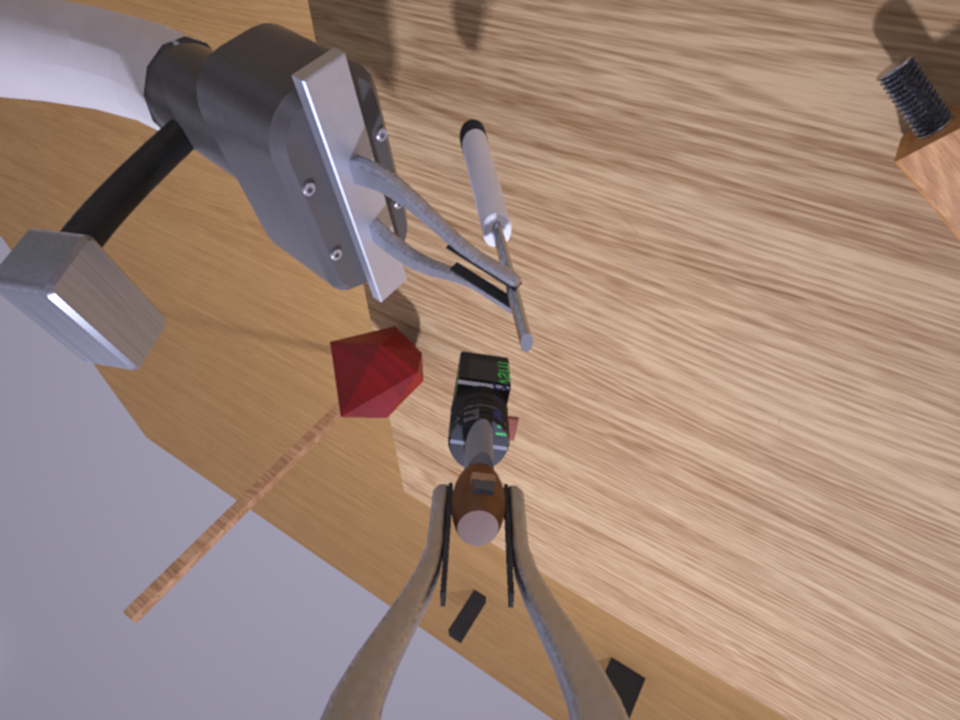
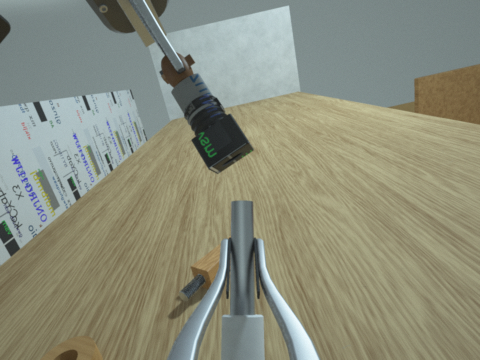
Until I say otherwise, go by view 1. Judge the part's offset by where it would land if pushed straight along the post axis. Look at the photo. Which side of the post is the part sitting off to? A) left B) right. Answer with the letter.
A
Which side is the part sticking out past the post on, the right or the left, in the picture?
left
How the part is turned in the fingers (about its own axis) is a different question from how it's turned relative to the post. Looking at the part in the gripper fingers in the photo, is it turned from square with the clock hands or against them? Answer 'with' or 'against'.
with
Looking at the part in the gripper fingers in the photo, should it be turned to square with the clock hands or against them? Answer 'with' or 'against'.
against
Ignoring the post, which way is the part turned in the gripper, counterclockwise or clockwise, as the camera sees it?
It's turned clockwise in the gripper.
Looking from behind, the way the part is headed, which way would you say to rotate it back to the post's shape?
Counterclockwise.
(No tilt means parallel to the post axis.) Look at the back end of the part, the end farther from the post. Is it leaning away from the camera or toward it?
Toward it
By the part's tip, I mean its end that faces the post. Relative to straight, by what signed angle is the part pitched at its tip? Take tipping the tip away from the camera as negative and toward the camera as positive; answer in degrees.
-31.6°
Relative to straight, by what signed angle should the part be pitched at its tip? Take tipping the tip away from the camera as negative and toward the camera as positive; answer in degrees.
+31.6°
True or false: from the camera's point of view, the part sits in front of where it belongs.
True
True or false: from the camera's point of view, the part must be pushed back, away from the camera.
True
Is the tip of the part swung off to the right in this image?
Yes.
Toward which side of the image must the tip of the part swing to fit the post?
Left
